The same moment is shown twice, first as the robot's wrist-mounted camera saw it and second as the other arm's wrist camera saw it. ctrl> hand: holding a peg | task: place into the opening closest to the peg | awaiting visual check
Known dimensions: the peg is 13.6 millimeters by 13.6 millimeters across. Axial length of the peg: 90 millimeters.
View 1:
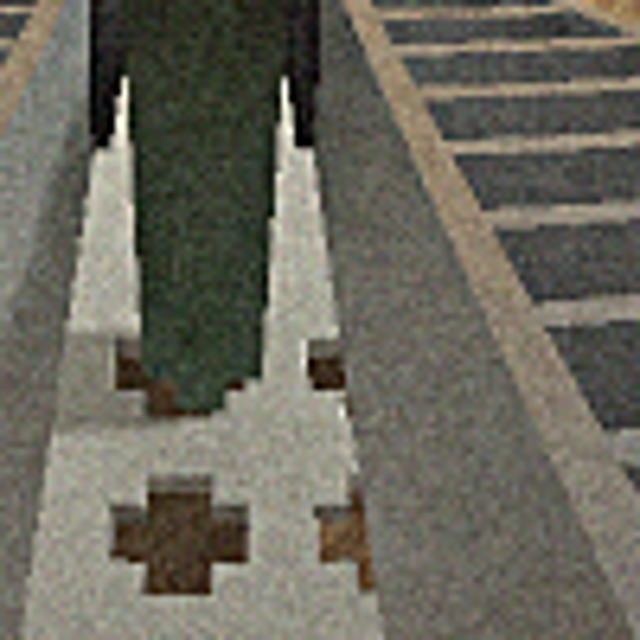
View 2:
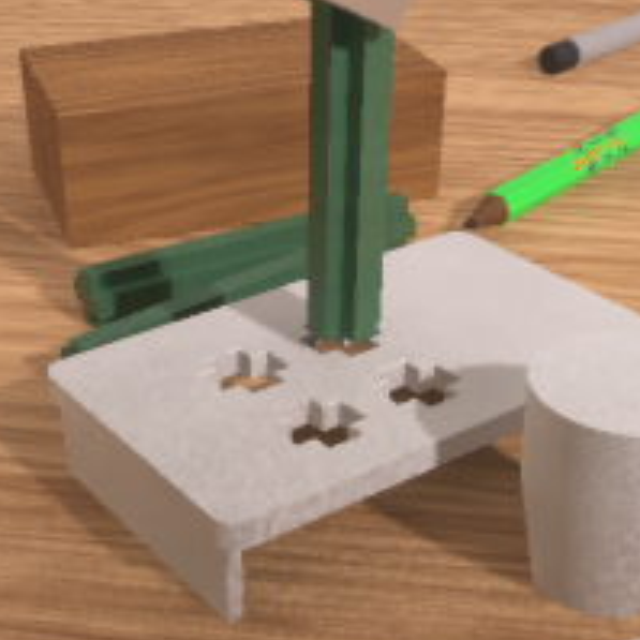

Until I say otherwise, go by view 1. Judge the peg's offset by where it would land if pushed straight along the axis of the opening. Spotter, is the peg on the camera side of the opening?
Yes
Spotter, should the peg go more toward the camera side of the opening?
No
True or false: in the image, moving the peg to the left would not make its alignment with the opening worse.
True
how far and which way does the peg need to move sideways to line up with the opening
2.7 mm left
